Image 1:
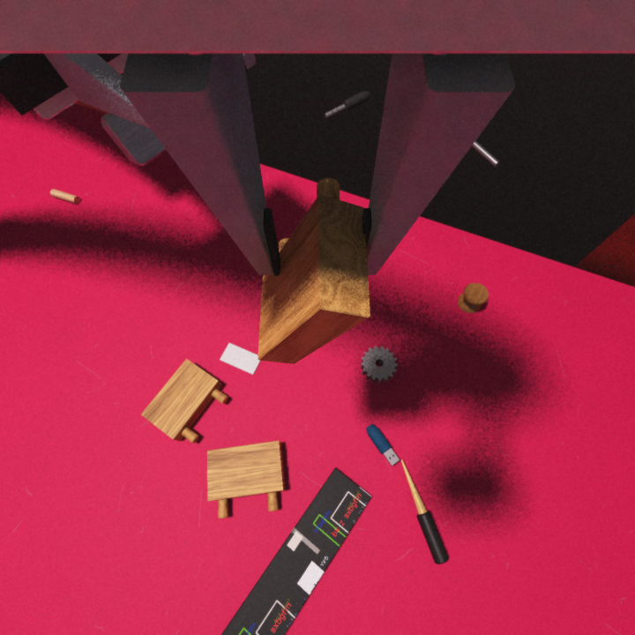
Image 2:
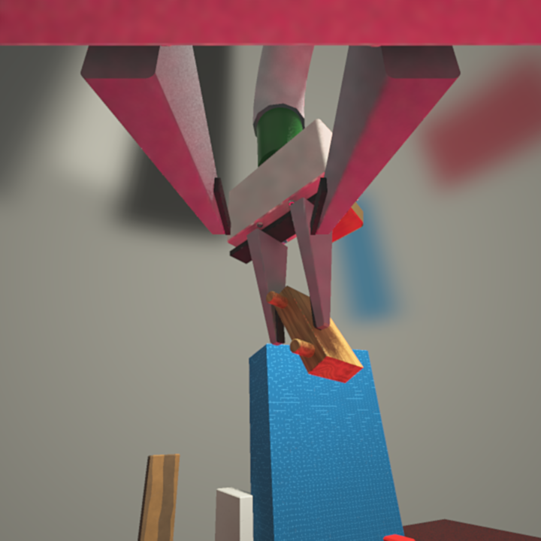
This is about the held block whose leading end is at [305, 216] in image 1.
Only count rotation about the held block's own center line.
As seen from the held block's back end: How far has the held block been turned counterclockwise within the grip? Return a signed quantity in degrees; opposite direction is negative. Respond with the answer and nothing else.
-24
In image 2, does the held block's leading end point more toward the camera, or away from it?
Toward
